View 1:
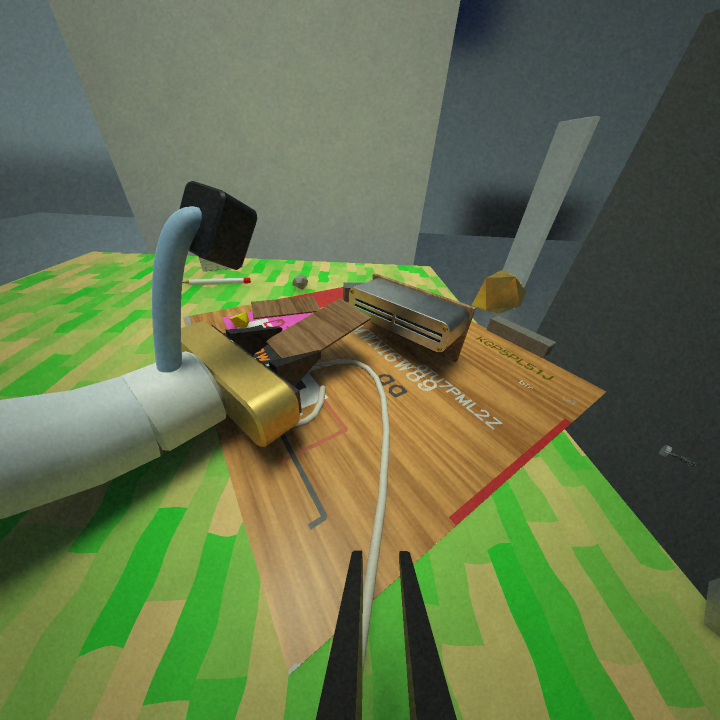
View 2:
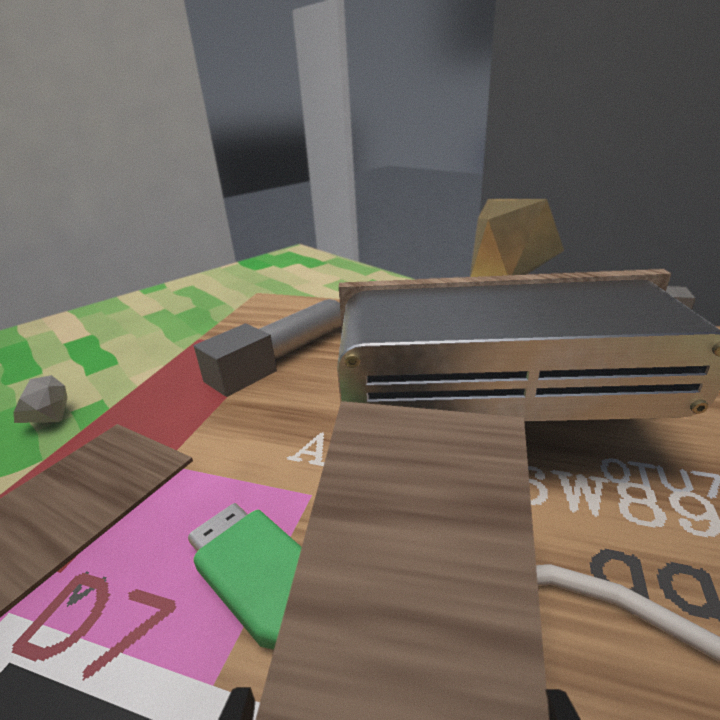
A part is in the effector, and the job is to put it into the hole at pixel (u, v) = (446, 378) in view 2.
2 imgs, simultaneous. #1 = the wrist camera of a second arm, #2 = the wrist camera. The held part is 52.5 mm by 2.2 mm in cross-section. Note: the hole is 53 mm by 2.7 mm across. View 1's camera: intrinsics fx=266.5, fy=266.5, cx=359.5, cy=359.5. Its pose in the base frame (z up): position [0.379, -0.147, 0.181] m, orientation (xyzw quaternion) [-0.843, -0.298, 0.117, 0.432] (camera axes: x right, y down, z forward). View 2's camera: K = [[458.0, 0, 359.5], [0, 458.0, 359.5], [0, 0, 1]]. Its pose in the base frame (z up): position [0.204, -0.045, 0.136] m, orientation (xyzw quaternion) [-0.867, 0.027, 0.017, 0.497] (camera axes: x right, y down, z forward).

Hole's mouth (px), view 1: (372, 306)
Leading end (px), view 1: (354, 308)
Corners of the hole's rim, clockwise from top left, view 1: (355, 298), (392, 313), (392, 316), (354, 300)
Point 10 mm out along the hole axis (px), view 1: (367, 309)
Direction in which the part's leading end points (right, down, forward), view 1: [0.76, -0.54, 0.37]
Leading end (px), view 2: (429, 411)
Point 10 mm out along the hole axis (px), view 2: (450, 395)
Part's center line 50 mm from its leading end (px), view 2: (411, 591)
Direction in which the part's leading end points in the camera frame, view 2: [0.18, -0.71, 0.68]
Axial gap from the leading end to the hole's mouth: 21.4 mm
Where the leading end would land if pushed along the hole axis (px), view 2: (422, 372)
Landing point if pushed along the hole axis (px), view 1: (367, 302)
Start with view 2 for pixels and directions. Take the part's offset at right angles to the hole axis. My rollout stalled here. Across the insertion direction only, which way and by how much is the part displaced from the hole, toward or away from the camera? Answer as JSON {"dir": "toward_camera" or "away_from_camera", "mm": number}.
{"dir": "toward_camera", "mm": 4.1}
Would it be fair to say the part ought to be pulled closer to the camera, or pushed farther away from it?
pushed
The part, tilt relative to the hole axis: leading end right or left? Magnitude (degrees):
Right, 12°
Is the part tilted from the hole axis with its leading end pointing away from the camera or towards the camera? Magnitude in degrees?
Towards, 13°
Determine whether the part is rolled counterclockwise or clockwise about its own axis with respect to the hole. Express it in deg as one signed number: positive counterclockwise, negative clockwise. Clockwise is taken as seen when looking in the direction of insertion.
0
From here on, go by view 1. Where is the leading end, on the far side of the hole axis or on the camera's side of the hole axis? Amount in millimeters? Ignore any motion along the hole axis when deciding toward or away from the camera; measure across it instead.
Far side, 4.7 mm
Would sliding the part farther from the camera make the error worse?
Yes
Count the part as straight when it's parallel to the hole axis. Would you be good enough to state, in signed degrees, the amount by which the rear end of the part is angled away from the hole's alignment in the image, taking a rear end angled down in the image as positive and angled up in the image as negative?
+6°
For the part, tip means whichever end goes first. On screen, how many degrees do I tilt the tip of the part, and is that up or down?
6°, down
